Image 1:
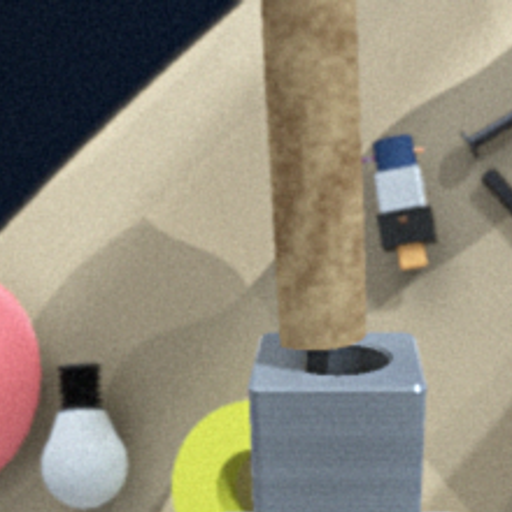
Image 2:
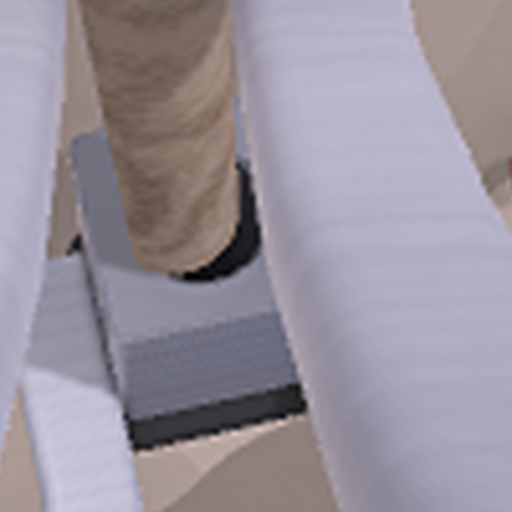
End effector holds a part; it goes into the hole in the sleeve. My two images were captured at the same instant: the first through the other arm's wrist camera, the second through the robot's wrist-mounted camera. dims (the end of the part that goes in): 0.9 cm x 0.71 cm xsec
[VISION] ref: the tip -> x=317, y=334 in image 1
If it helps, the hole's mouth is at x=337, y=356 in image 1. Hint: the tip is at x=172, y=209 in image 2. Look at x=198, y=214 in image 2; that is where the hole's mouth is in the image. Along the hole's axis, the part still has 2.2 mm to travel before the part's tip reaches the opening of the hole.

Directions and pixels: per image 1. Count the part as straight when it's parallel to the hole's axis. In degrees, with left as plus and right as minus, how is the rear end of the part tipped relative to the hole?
+2°
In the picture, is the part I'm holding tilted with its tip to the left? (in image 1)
No
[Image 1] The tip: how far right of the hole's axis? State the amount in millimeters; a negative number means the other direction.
-1.8
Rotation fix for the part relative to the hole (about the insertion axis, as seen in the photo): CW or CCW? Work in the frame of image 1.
CCW
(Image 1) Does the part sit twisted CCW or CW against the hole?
It sits twisted 11° CW.
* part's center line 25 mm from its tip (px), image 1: x=305, y=61
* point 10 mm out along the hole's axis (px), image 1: x=337, y=252
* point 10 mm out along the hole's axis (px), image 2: x=198, y=169
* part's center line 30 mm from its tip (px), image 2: x=148, y=52
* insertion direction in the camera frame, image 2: [0.01, 0.45, 0.89]
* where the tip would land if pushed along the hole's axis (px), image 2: x=172, y=219
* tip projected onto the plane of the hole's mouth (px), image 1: x=317, y=356
